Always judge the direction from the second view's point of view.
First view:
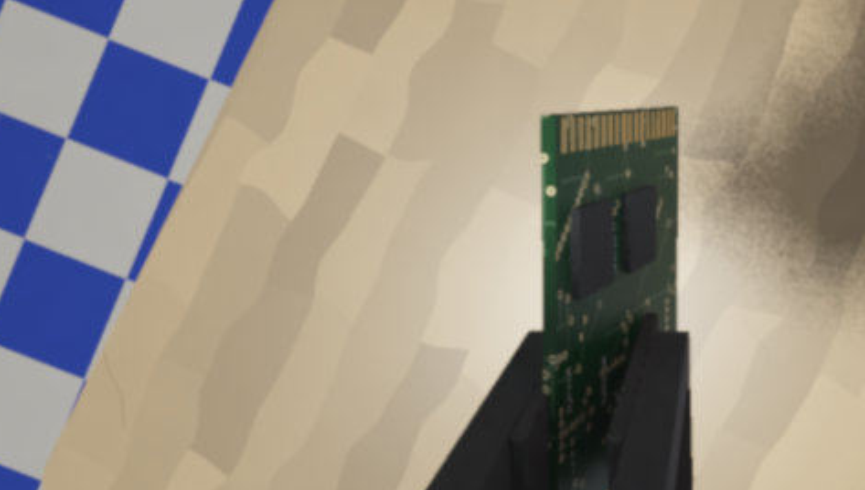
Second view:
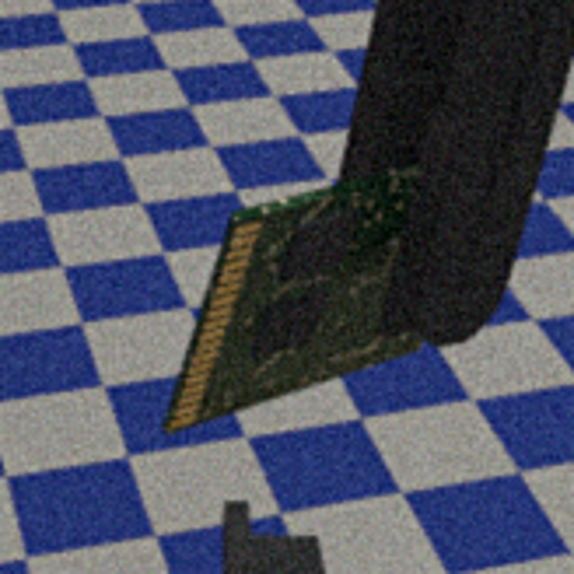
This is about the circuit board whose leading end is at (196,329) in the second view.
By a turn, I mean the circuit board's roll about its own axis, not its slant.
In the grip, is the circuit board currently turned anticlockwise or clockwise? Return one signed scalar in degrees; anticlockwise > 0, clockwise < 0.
-15
